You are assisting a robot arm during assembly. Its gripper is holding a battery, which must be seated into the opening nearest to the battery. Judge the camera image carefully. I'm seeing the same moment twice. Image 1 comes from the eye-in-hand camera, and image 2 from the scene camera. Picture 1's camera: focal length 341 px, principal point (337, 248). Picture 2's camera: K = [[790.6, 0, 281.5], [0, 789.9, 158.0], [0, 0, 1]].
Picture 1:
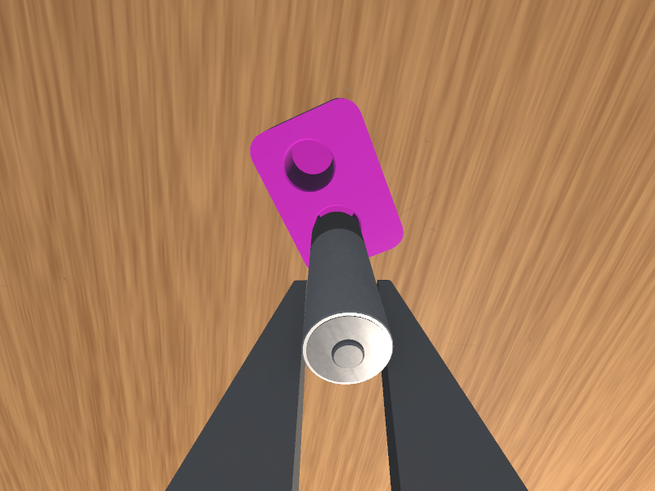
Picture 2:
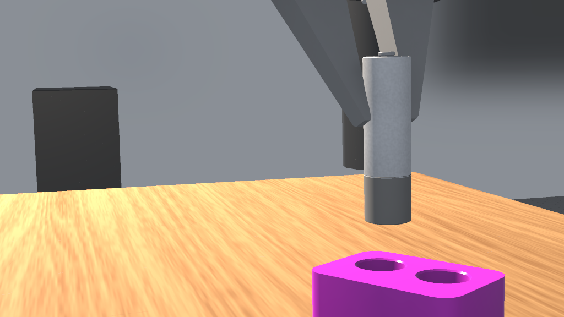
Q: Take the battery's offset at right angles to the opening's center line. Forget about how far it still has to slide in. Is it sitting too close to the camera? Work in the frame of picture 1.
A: Yes
